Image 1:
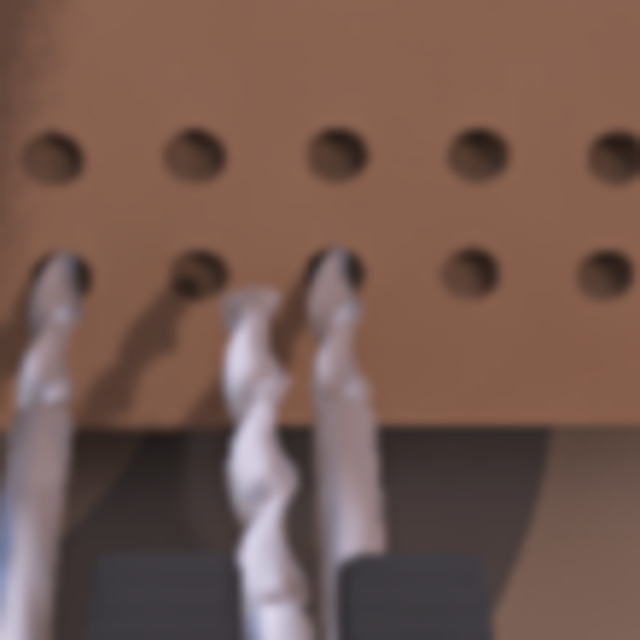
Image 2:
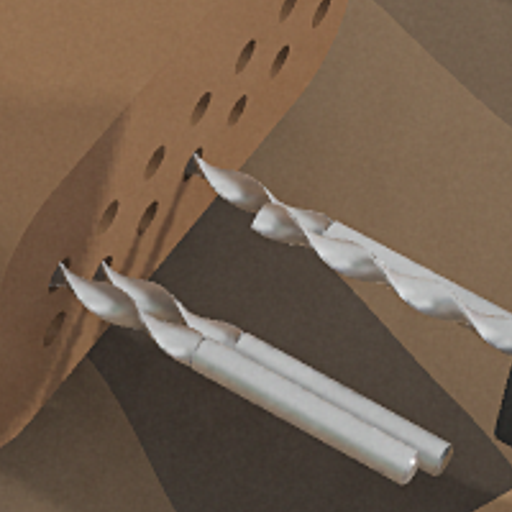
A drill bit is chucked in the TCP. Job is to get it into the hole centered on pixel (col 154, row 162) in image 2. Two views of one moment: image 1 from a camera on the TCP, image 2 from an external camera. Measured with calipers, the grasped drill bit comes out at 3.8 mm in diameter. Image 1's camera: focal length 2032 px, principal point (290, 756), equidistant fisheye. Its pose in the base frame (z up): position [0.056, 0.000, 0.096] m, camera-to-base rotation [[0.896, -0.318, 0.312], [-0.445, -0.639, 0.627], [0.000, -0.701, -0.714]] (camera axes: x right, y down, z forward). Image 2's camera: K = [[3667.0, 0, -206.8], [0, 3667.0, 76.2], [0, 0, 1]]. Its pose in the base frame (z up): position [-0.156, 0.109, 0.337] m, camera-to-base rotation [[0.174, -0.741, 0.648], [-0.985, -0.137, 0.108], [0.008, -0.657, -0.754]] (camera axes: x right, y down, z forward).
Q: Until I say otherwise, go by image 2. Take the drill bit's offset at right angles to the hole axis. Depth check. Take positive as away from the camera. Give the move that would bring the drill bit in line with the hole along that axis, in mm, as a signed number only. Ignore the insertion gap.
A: -5.6
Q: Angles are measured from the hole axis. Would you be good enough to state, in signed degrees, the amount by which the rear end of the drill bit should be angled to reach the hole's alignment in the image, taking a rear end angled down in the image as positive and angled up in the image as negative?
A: +2°
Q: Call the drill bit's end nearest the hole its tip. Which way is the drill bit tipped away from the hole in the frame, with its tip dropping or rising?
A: dropping
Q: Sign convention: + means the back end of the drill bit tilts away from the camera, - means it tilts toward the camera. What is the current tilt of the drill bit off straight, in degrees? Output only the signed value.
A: +2
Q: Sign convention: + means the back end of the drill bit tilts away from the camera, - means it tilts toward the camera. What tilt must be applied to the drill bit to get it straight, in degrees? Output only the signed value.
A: -2
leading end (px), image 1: (249, 300)
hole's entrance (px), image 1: (194, 156)
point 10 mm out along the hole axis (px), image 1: (190, 231)
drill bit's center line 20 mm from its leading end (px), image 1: (264, 491)
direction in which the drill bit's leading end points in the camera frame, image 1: [-0.06, -0.71, 0.70]
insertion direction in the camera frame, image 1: [-0.01, -0.71, 0.70]
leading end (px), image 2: (259, 214)
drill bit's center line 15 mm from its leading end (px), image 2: (382, 274)
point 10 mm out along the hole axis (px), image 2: (233, 204)
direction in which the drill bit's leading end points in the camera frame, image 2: [-0.84, -0.42, 0.35]
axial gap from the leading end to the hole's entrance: 11.7 mm
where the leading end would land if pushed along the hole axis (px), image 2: (169, 166)
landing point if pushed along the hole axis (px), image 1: (250, 209)
